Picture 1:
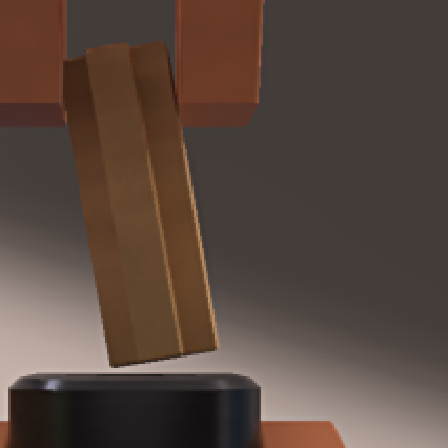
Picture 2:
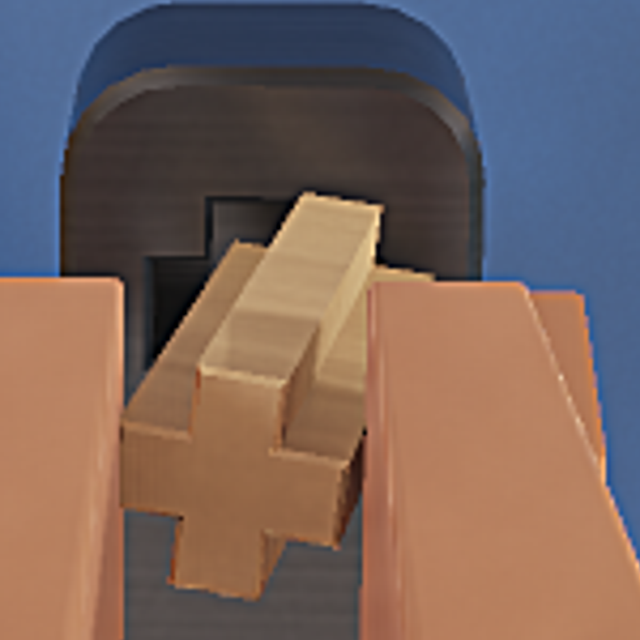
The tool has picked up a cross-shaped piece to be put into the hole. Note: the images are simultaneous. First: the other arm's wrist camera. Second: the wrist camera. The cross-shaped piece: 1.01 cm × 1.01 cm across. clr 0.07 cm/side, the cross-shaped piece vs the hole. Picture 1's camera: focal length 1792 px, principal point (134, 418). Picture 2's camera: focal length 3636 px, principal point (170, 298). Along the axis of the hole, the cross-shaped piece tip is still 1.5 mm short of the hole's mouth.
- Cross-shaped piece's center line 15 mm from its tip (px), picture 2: (280, 385)
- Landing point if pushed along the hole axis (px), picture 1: (165, 374)
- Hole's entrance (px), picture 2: (264, 314)

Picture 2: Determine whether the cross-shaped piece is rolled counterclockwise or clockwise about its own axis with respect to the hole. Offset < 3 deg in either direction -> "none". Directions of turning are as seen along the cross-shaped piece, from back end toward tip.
Clockwise

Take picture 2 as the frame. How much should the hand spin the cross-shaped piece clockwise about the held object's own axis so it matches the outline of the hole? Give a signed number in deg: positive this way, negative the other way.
-7

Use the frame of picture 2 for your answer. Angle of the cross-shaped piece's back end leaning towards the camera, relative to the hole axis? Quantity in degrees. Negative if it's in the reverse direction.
1
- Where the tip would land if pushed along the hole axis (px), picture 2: (329, 286)

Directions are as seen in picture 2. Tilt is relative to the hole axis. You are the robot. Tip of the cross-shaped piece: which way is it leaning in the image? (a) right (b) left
a

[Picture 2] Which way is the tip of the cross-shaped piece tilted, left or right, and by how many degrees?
Right, 10 degrees

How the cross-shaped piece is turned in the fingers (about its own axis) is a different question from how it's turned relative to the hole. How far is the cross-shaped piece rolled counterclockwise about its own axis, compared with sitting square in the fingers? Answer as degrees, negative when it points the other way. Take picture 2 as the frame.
-7

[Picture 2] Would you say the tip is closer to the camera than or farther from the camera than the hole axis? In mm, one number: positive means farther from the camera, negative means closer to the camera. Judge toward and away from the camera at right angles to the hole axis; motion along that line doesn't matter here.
-1
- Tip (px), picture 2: (329, 294)
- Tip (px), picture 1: (165, 359)
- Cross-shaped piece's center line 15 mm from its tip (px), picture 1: (138, 201)

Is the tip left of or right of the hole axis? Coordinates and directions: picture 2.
Right

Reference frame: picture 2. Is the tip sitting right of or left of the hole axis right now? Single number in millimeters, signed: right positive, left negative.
3
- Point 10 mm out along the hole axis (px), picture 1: (130, 267)
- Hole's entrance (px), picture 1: (130, 375)
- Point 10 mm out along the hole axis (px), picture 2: (264, 375)

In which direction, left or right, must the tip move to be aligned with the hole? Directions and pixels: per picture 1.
Left

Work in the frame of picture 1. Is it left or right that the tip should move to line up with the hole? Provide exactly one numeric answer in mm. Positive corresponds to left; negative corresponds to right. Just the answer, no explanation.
3
